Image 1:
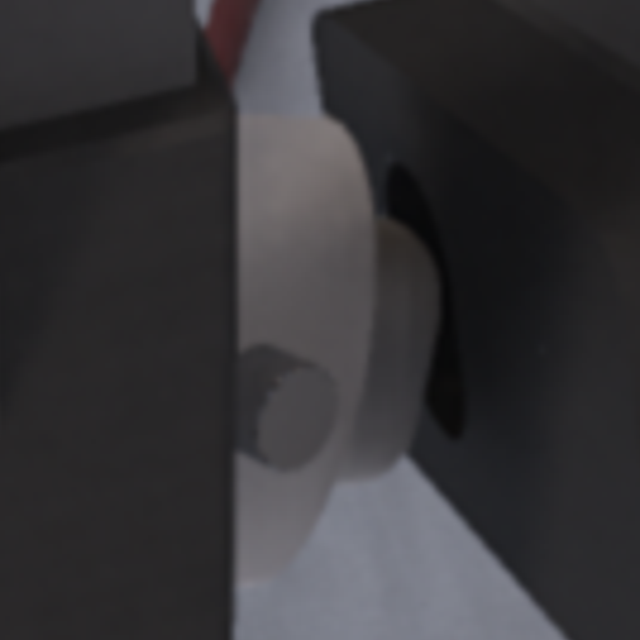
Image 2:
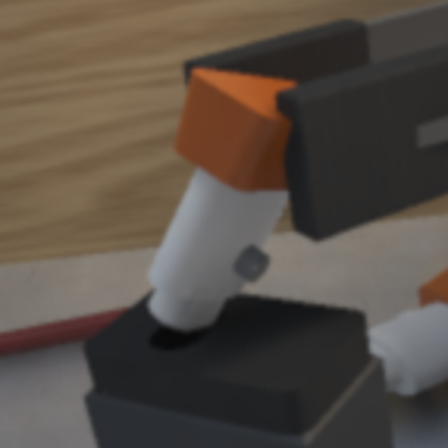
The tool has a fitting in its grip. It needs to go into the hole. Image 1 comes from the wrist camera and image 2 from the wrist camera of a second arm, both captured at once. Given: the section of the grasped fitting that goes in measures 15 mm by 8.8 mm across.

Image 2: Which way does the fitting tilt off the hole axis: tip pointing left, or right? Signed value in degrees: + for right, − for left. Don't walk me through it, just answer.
-34
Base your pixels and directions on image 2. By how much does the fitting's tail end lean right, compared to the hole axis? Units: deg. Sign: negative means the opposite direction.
+34
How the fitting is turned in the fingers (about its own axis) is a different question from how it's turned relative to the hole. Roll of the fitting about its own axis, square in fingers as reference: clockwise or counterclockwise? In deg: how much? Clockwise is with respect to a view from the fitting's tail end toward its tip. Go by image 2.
31° counterclockwise
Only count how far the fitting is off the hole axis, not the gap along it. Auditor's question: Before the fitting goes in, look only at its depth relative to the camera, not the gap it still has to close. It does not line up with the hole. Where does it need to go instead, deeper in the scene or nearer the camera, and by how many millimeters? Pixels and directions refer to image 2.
Deeper in the scene, 1.8 mm
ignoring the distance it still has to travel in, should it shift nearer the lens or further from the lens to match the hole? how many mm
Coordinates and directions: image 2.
further from the lens, 1.8 mm
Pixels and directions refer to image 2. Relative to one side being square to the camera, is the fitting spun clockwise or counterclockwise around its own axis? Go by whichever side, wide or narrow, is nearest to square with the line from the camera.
clockwise
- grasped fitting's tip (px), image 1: (372, 351)
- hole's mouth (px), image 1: (425, 302)
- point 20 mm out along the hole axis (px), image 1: (76, 395)
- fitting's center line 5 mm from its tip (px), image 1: (308, 354)
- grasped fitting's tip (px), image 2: (181, 314)
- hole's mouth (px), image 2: (187, 327)
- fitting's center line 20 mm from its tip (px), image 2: (230, 213)
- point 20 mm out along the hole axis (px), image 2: (165, 222)
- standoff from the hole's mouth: 3.6 mm
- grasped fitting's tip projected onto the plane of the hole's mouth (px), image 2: (185, 332)
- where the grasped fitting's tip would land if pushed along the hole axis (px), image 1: (433, 334)
